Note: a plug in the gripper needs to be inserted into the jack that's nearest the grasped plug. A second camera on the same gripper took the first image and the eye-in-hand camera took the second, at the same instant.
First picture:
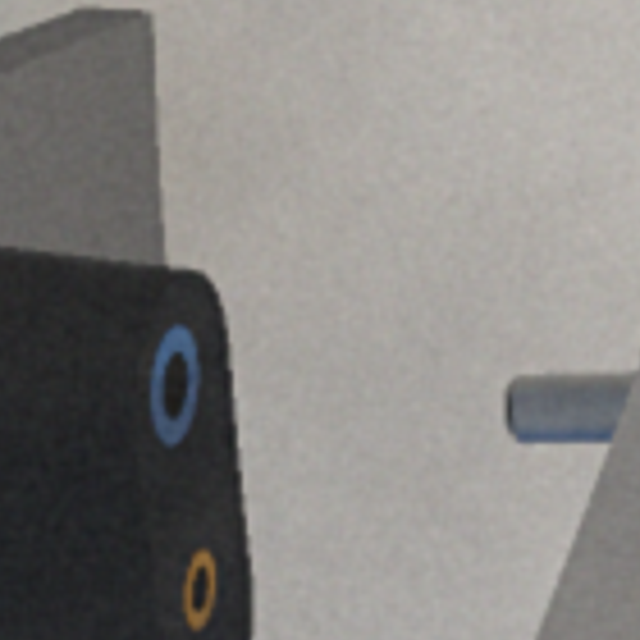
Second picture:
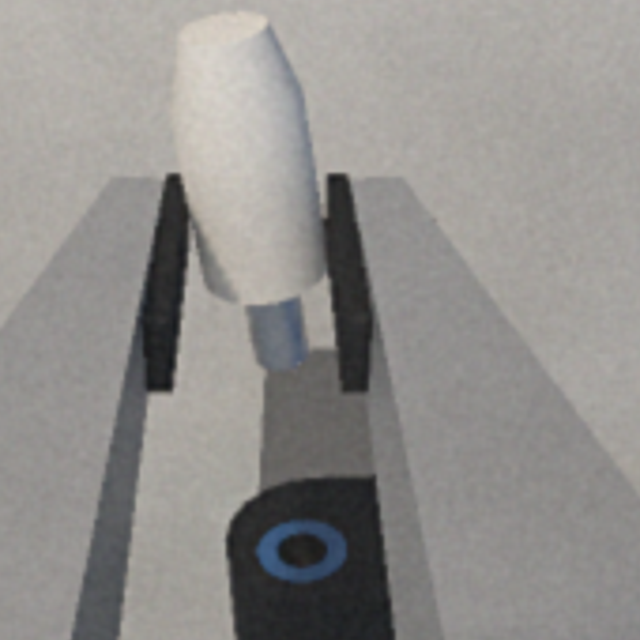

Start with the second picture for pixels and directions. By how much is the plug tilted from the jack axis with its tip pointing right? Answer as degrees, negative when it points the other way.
6.1
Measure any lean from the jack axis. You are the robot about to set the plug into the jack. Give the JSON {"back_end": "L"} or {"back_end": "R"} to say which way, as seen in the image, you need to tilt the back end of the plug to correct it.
{"back_end": "R"}
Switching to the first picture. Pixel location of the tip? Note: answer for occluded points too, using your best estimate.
(509, 409)
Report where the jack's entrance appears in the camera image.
(175, 385)
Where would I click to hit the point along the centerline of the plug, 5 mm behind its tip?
(573, 408)
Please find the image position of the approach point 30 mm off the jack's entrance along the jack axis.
(536, 423)
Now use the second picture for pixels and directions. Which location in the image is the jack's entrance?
(302, 550)
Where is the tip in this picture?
(283, 360)
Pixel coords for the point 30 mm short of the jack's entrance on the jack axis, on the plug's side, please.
(293, 342)
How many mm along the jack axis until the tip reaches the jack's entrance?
28 mm
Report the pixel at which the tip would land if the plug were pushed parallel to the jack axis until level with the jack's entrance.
(292, 550)
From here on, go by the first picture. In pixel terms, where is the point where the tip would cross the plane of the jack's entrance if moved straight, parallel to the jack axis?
(173, 373)
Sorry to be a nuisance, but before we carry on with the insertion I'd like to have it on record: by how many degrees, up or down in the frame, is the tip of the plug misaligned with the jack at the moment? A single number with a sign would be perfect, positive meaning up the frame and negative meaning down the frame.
-5.2°
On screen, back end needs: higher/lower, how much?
Lower, 5.2°
